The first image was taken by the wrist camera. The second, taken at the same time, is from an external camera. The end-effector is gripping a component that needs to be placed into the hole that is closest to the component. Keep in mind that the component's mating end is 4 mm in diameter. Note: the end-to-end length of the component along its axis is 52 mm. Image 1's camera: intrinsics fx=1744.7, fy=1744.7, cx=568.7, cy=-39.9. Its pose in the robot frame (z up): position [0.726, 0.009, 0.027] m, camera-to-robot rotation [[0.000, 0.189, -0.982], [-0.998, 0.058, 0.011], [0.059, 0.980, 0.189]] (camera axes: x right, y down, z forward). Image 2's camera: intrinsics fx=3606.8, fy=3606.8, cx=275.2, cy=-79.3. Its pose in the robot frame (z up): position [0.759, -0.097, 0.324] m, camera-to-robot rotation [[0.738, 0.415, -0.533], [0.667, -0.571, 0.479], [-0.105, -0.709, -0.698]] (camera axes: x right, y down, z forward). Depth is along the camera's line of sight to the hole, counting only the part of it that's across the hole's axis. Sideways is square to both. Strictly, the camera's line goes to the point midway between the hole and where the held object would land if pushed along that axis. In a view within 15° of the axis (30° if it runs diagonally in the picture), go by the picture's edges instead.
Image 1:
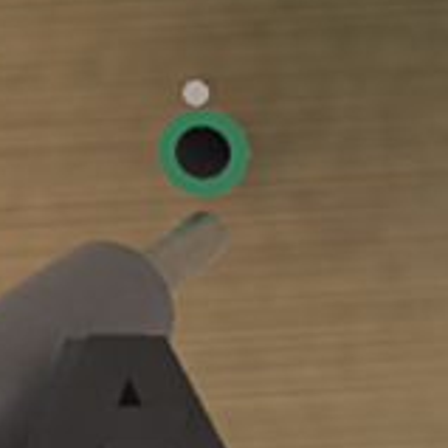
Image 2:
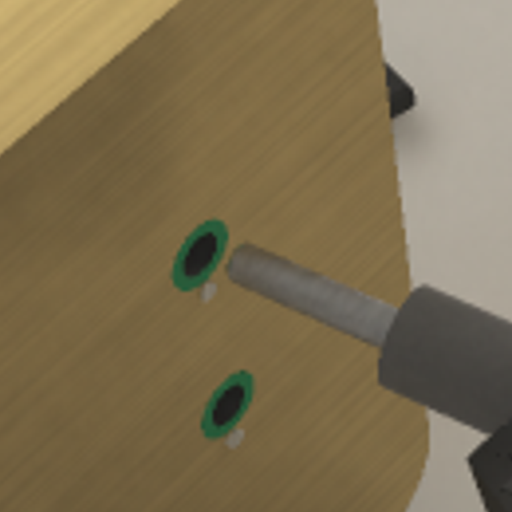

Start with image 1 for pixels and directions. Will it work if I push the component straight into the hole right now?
Not yet. Swing the component's rear end 11 deg to the right and 2 deg toward the bottom of the picture, pivoting on its tip. Move the component 1.4 mm to the left and 4.8 mm toward the top of the picture. Then guide it straight in.
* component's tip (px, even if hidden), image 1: (207, 233)
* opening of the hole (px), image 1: (203, 152)
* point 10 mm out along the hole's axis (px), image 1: (176, 191)
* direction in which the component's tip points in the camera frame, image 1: [0.19, -0.14, 0.97]
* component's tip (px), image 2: (234, 259)
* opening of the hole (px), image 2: (200, 255)
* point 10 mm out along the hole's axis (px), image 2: (279, 305)
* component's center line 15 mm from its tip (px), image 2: (376, 323)
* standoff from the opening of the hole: 6.2 mm
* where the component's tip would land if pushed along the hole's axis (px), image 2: (185, 228)
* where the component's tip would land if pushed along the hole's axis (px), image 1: (222, 207)
